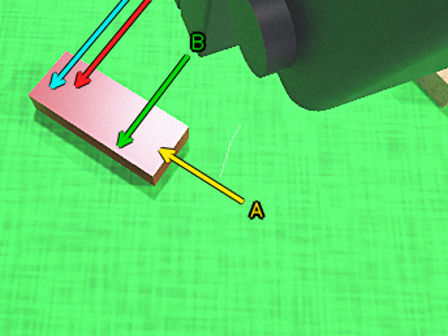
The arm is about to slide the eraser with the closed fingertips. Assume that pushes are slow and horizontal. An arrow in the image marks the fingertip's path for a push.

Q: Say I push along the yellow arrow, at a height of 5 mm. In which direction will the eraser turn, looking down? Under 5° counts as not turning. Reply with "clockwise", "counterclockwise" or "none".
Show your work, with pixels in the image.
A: The push goes from (241, 201) to (161, 150).
In the image, it goes mostly left.
The center of mass is at (109, 117).
The push's line passes through the center of mass.
Pushing left, through the center of mass, slides it with almost no turn.
Answer: none
